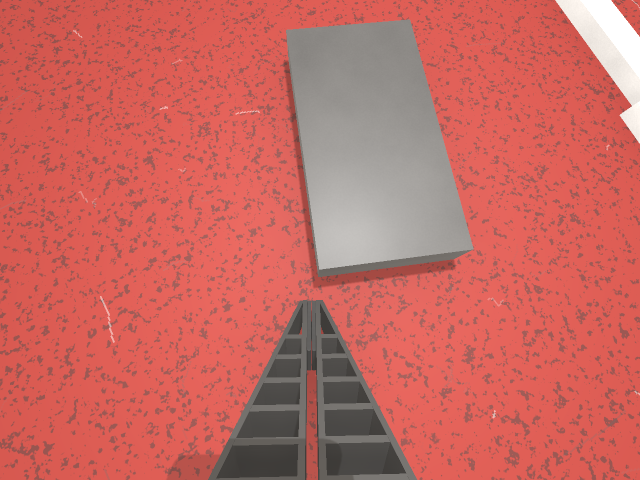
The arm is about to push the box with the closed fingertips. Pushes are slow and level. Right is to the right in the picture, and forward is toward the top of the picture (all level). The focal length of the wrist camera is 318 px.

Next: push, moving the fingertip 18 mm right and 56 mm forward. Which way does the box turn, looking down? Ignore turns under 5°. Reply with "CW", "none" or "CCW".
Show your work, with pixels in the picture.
The push goes from [311, 310] to [346, 203].
In the picture, it goes mostly up.
The center of mass is at [366, 140].
The push's line passes through the center of mass.
Pushing up, through the center of mass, slides it with almost no turn.
Answer: none
